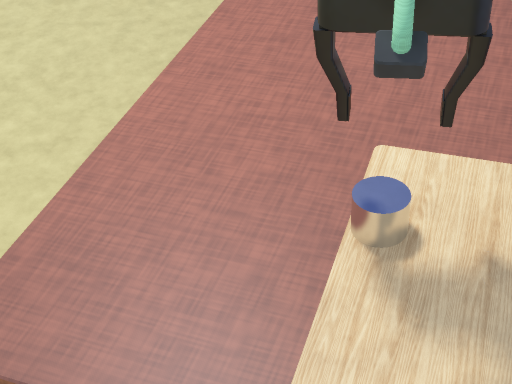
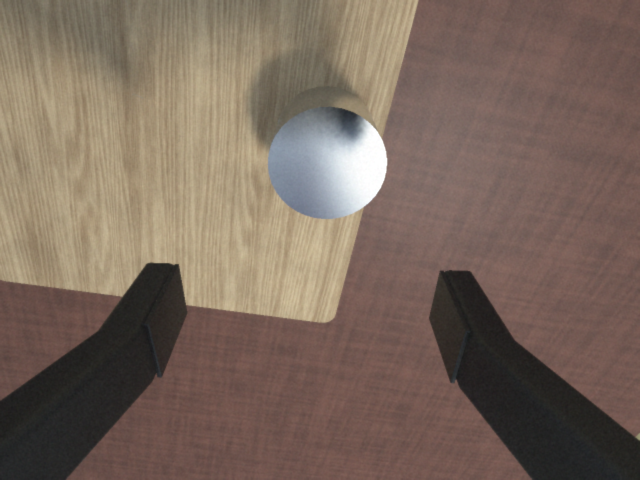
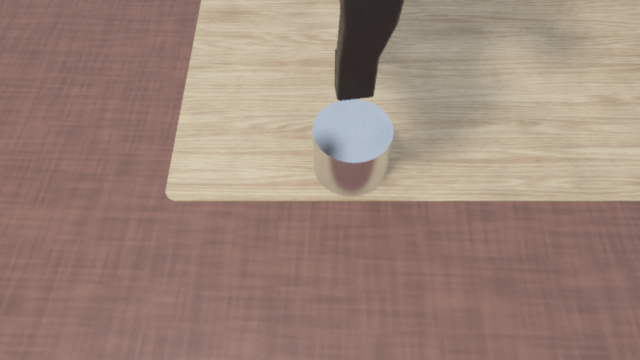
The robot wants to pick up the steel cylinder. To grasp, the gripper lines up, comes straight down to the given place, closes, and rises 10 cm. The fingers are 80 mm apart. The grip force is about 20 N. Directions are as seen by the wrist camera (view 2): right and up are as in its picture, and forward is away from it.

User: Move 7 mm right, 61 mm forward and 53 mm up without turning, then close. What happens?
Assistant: The fingers miss it, and close on air.

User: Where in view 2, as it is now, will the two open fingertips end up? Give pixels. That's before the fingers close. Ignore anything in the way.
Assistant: (241, 159) and (412, 164)

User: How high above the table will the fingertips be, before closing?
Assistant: 47 mm

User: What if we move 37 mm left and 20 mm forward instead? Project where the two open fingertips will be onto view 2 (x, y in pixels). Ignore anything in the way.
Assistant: (101, 282) and (318, 287)

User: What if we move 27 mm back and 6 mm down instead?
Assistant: (149, 324) and (462, 331)

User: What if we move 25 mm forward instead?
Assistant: (205, 281) and (415, 286)

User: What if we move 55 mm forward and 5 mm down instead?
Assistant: (224, 284) and (400, 288)

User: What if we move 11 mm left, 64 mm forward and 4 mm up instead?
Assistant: (204, 263) and (373, 267)
